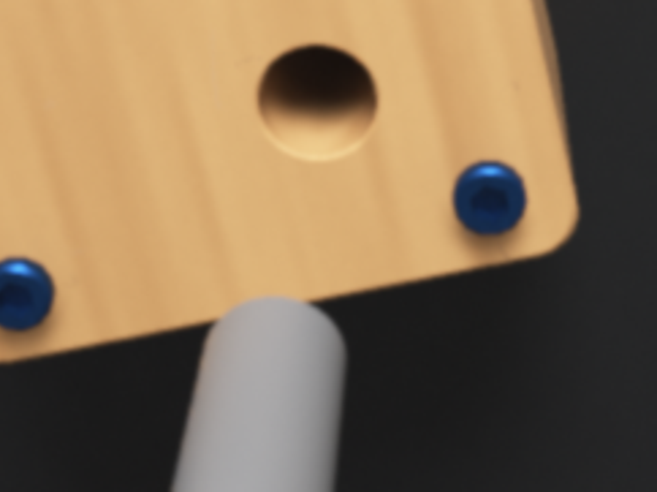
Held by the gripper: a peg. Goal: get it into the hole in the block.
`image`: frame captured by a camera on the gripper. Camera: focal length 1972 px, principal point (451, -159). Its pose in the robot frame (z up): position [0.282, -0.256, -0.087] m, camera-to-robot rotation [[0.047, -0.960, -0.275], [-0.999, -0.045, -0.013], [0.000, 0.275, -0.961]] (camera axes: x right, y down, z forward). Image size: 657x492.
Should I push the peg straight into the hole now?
Yes. It's lined up and straight, so push it straight in.
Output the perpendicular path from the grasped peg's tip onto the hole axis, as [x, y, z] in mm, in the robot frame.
[0.0, 0.0, 0.0]
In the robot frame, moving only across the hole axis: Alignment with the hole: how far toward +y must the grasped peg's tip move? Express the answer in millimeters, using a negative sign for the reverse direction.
0.0
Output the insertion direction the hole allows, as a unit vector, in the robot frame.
[0.00, 0.00, -1.00]
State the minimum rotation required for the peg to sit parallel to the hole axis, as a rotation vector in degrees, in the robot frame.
[0, 0, 0]
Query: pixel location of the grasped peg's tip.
(275, 360)
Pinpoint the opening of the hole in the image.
(317, 102)
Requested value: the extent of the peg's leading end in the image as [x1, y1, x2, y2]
[204, 296, 345, 422]
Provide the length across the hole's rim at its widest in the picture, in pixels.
119 px
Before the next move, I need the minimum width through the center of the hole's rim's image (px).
110 px
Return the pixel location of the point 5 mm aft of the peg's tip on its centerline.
(266, 415)
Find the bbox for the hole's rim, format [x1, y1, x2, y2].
[258, 46, 376, 156]
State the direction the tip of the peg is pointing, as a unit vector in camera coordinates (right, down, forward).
[0.00, -0.28, 0.96]
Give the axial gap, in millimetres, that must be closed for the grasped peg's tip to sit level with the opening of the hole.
32.2 mm
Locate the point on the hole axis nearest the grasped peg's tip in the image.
(275, 359)
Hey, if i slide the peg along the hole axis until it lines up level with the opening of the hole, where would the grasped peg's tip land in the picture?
(317, 102)
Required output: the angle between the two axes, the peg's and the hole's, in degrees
0°
